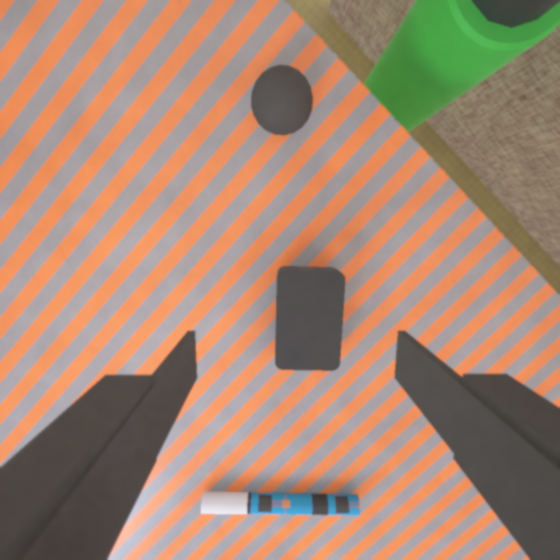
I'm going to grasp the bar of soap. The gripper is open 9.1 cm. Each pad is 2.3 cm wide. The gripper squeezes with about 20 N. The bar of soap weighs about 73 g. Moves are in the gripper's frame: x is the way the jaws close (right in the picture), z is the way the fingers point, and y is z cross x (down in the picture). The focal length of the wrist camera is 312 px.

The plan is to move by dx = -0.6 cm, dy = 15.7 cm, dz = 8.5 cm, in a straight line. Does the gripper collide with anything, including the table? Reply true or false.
false
